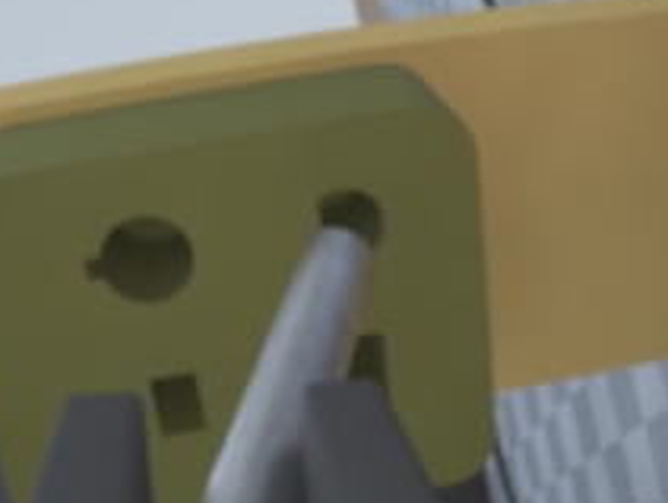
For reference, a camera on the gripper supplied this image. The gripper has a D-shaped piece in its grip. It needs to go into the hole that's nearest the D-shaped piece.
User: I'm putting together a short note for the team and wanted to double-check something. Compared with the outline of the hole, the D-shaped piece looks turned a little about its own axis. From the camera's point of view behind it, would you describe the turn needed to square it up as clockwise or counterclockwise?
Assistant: Counterclockwise
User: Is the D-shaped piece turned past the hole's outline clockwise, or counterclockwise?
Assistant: clockwise
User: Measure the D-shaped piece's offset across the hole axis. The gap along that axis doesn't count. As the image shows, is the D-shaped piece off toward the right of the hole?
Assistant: No
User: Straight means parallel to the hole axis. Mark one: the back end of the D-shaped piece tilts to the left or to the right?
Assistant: left
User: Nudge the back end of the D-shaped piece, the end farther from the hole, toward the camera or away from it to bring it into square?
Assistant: Toward the camera
